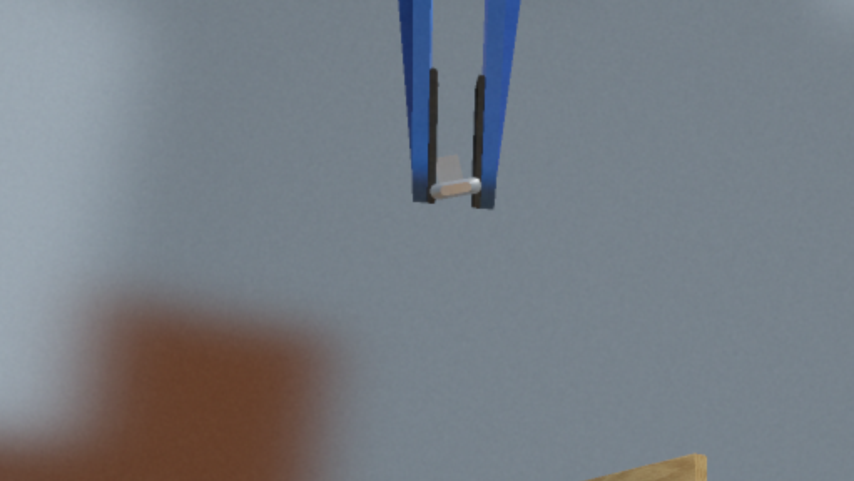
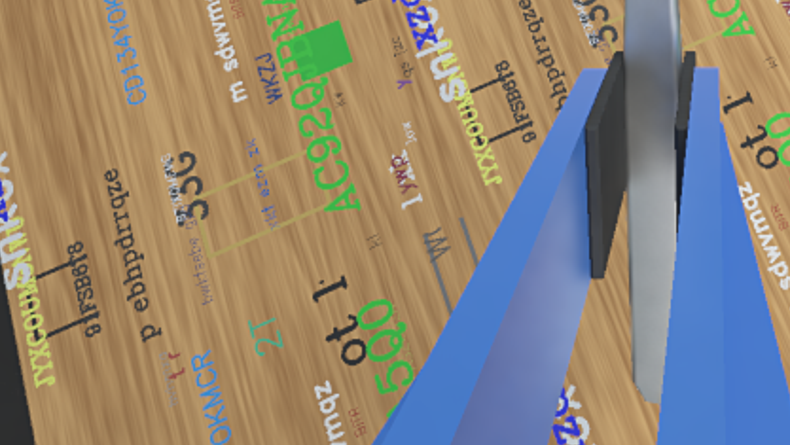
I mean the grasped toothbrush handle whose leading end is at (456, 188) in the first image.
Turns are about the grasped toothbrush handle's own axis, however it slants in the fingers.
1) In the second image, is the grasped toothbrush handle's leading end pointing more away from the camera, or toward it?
away
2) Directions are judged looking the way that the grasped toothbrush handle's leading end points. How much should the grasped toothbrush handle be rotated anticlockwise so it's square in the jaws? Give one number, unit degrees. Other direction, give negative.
15
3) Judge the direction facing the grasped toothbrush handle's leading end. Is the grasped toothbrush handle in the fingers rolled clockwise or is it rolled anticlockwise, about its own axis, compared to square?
anticlockwise
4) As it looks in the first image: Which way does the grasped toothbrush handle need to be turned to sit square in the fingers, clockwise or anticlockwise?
clockwise
